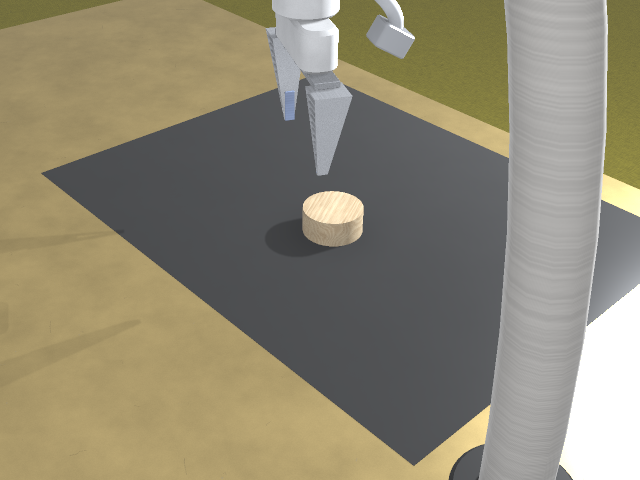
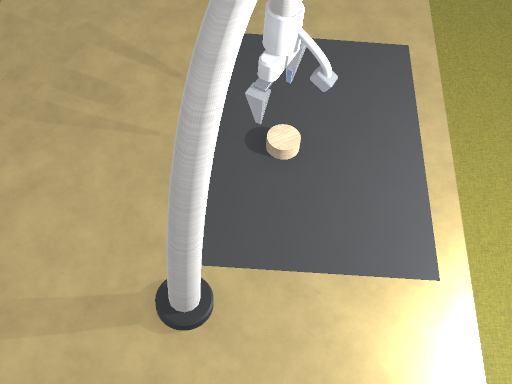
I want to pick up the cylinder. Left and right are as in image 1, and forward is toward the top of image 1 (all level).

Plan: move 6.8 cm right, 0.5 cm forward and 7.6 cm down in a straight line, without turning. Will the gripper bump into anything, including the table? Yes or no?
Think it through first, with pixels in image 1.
Path of the gripper's tip: (304, 144) to (370, 209)
Height above the table: 10.0 cm to 2.4 cm
Nothing is in the way.
Answer: No
